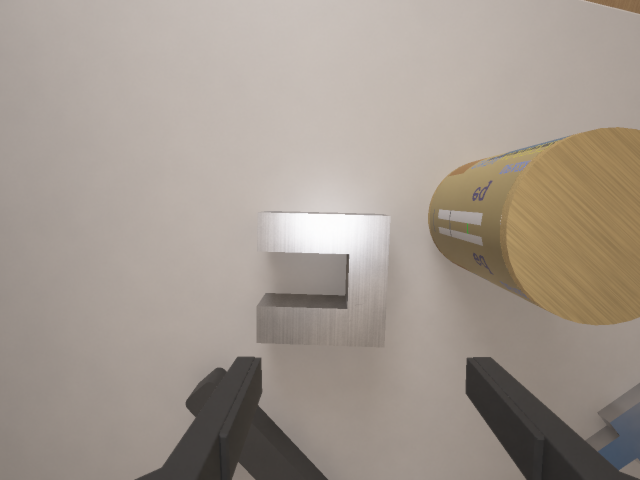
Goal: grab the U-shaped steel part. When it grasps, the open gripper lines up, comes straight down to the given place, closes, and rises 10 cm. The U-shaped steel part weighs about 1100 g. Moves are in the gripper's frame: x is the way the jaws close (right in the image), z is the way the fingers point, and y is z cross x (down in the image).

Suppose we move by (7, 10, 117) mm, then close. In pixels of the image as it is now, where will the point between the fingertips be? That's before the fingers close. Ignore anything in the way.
(356, 302)

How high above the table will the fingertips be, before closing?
25 mm

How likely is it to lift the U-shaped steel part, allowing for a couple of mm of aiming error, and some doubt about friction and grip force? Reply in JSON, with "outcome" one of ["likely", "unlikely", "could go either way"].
{"outcome": "unlikely"}

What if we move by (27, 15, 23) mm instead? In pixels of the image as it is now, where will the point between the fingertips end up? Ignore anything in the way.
(429, 383)

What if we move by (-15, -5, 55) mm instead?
(318, 305)

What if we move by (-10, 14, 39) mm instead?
(330, 362)

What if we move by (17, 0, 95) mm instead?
(378, 295)

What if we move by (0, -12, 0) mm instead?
(363, 335)

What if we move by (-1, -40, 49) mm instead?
(350, 231)

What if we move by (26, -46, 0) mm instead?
(452, 224)

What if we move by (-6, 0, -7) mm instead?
(344, 386)
